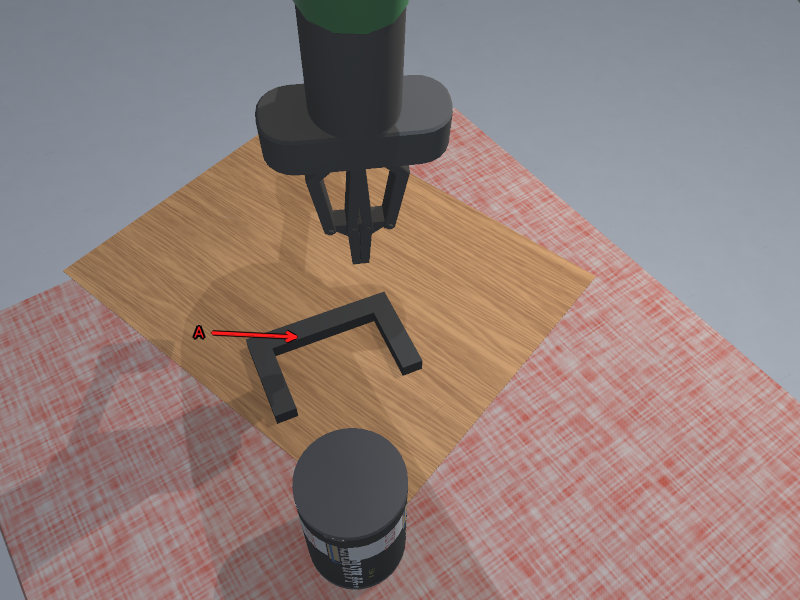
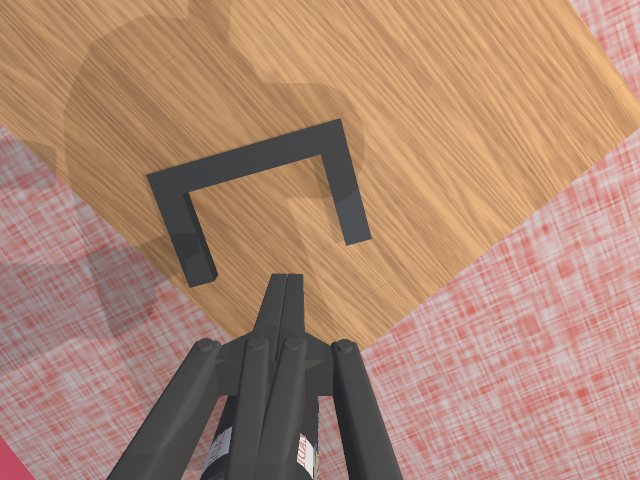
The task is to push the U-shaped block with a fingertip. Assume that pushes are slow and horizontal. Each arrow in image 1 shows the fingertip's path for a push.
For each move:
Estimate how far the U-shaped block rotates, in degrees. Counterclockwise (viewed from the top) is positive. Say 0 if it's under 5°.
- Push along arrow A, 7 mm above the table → 11
